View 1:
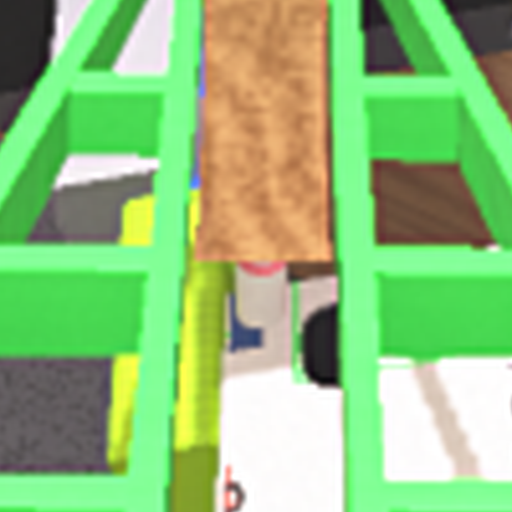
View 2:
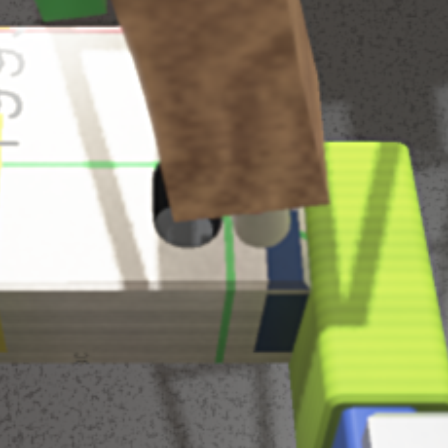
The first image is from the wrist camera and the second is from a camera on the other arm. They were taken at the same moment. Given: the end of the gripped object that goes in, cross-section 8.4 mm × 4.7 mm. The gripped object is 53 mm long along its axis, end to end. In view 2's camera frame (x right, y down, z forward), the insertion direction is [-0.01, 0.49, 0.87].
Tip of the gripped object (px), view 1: (261, 294)
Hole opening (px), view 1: (334, 344)
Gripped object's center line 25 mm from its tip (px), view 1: (265, 59)
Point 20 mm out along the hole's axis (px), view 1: (290, 159)
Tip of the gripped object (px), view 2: (261, 206)
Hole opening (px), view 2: (186, 198)
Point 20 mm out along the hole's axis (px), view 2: (198, 56)
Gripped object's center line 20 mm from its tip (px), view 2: (226, 60)
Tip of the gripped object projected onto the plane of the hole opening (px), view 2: (256, 229)
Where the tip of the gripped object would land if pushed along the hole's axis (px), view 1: (269, 328)
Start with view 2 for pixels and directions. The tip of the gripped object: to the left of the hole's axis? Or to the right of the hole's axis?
Right
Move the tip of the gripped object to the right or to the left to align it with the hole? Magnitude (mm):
Left, 6 mm
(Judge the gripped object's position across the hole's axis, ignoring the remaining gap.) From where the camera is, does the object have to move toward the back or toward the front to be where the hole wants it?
back
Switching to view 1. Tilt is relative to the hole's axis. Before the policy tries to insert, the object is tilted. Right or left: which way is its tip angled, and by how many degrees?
Left, 12 degrees
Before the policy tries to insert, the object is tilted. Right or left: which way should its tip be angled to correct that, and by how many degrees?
Right, 12 degrees
